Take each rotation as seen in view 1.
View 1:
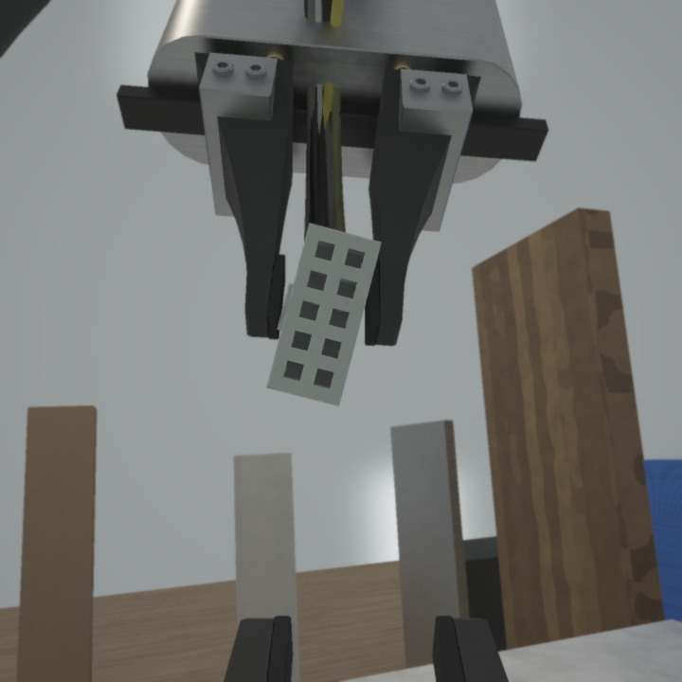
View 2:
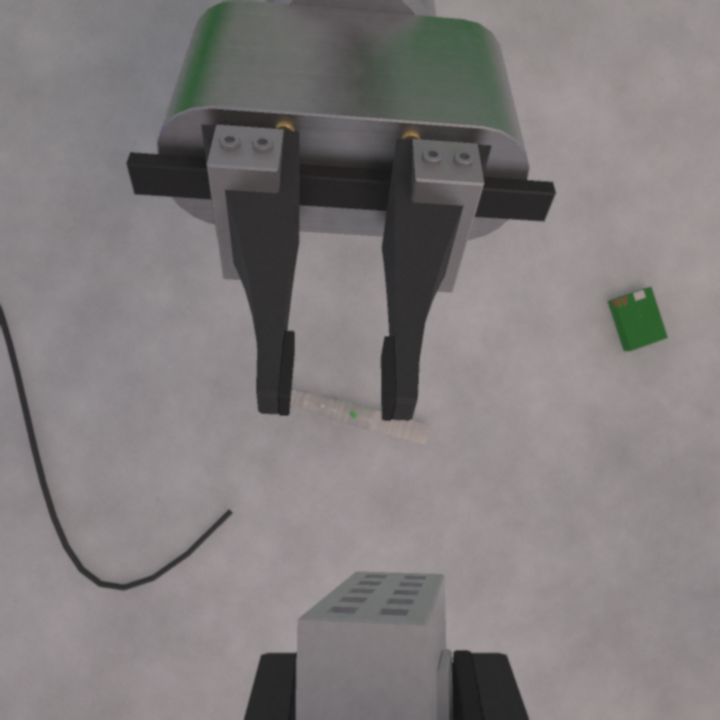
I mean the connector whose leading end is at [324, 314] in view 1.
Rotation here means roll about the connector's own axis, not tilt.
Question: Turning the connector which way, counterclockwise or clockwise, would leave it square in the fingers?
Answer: Counterclockwise
